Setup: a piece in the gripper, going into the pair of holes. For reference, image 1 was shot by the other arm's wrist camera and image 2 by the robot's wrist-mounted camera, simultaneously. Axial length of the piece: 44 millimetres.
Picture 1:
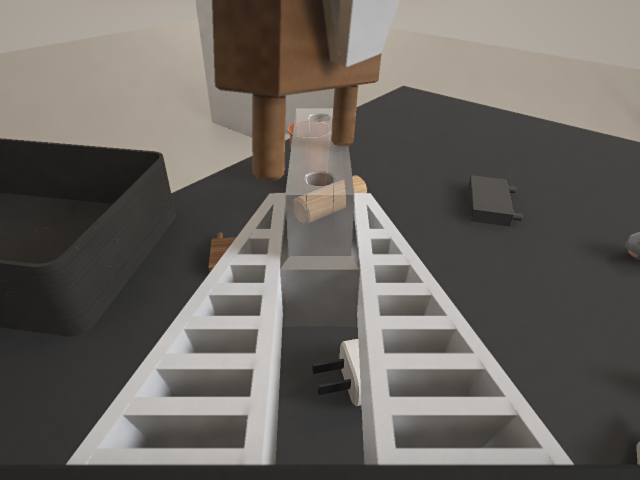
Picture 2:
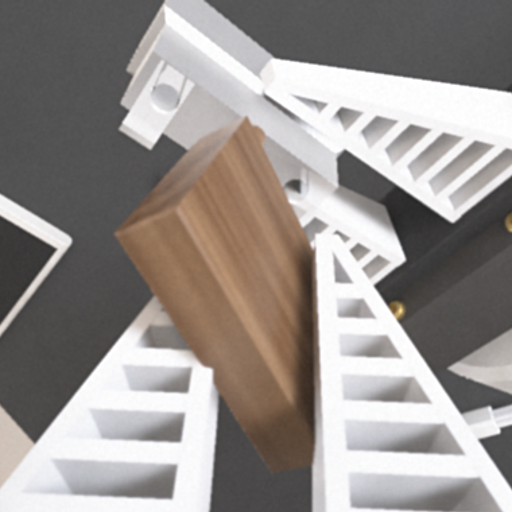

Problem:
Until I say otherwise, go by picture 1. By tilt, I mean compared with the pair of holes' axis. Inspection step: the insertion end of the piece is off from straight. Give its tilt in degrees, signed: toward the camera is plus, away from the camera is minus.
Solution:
12.6°

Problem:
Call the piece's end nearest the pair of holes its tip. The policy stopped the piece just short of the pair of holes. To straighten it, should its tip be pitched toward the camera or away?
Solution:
Its tip should be pitched away from the camera.

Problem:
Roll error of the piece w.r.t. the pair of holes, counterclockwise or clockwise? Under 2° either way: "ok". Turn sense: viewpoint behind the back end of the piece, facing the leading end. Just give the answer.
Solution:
Clockwise

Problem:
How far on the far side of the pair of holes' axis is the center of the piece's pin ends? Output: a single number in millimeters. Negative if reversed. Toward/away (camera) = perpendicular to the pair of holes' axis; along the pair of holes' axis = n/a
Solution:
-13.4

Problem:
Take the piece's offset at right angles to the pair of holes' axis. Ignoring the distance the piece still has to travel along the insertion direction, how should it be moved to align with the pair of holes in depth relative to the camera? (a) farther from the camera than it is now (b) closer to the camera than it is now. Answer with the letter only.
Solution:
a

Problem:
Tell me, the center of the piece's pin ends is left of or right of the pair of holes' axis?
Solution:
Left

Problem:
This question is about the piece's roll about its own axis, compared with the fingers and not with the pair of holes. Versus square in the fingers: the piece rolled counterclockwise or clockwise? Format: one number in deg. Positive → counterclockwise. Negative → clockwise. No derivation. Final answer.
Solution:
28.8
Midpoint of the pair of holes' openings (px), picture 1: (320,143)
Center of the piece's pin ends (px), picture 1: (311,158)
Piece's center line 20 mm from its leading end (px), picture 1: (318,16)
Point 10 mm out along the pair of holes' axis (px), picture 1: (320,90)
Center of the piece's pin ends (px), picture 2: (289,207)
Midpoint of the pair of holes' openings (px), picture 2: (233,147)
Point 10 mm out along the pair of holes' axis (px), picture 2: (228,179)
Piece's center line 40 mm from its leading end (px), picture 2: (238,341)
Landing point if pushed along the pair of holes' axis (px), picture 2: (290,196)
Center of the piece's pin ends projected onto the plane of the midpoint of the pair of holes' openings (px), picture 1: (311,178)

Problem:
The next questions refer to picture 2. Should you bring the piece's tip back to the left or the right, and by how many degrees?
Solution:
The left, 8.8°
